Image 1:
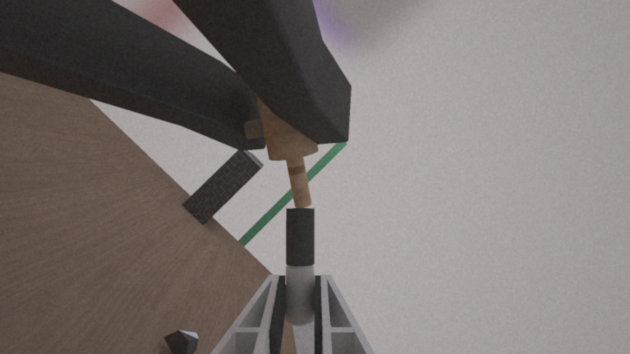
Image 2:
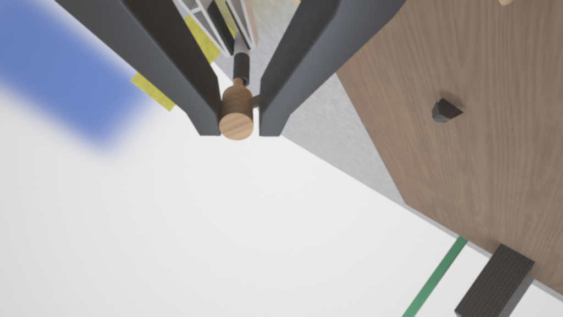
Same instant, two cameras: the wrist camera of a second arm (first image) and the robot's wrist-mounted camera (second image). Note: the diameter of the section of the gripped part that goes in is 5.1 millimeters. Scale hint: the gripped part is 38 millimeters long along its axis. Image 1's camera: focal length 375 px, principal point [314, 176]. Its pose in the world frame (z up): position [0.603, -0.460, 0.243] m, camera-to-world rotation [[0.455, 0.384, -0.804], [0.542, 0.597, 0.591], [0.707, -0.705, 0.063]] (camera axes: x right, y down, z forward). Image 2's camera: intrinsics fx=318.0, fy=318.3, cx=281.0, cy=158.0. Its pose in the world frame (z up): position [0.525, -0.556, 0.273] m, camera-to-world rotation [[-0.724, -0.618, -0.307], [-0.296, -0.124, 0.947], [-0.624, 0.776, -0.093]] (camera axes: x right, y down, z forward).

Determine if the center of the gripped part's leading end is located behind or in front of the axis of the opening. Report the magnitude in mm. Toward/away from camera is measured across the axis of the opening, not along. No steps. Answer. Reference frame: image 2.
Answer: In front, 0.9 mm
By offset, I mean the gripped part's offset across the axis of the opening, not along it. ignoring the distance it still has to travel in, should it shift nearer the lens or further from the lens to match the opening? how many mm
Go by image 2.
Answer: further from the lens, 0.9 mm
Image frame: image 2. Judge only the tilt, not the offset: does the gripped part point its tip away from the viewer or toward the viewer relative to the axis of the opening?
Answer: Away
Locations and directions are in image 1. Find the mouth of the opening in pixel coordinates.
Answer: [300, 208]
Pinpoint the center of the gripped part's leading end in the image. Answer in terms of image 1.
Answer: [303, 205]
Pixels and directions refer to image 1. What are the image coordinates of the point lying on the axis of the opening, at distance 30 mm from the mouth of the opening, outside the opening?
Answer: [300, 109]
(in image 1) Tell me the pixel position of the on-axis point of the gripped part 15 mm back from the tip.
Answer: [294, 156]
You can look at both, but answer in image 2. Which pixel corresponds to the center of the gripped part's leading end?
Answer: [238, 82]
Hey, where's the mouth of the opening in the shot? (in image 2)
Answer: [241, 82]
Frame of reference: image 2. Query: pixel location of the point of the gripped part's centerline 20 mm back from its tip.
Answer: [237, 103]
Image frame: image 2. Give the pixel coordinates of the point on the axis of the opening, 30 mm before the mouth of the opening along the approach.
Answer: [239, 131]
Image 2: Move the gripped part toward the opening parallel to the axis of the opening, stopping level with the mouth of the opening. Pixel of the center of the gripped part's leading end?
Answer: [238, 80]
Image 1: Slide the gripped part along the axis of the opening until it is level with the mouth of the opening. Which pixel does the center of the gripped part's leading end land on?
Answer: [303, 208]
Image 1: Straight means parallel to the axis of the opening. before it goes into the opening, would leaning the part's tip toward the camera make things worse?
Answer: no
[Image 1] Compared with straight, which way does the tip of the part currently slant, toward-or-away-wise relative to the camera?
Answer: Away from the camera
